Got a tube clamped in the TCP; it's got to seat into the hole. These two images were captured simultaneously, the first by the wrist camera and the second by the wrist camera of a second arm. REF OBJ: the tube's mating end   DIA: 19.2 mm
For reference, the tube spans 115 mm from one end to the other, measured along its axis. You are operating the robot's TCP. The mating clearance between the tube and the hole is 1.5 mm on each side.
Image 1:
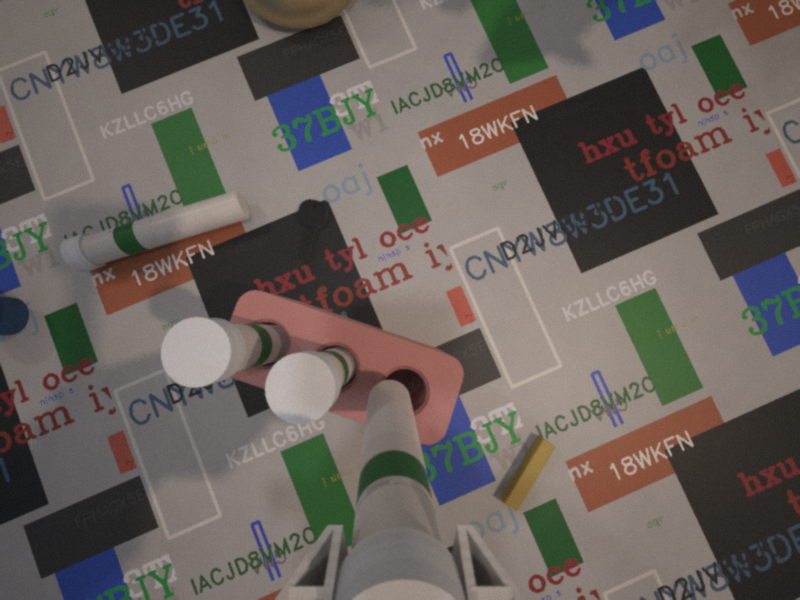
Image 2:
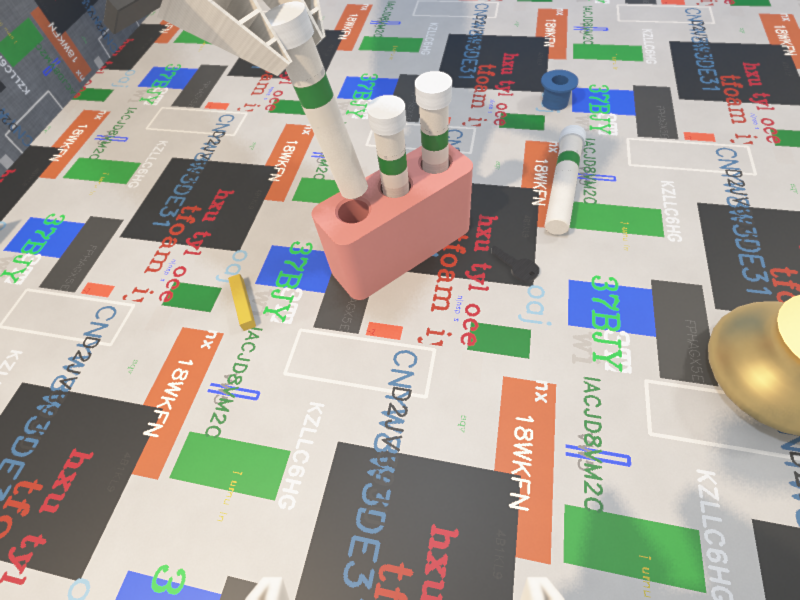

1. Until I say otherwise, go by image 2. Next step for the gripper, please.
Swing the tube's rear end 8 degrees to the right and 5 degrees toward the viewer, pivoting on its tip. Shift the tube 4.1 mm to the left and 5.9 mm toward the viewer. Then push it straight in.
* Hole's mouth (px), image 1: (404, 391)
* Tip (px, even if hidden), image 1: (389, 399)
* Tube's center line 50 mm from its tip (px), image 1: (391, 451)
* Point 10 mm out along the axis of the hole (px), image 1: (404, 395)
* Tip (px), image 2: (354, 189)
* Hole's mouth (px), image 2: (353, 209)
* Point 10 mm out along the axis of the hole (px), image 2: (350, 199)
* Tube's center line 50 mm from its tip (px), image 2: (328, 127)
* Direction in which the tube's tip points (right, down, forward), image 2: [0.22, 0.56, 0.80]
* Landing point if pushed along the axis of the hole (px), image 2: (357, 202)
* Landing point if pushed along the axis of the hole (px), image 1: (389, 394)

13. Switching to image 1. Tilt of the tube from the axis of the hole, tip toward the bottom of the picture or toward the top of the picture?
Up

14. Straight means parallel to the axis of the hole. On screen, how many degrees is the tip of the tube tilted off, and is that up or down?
9°, up
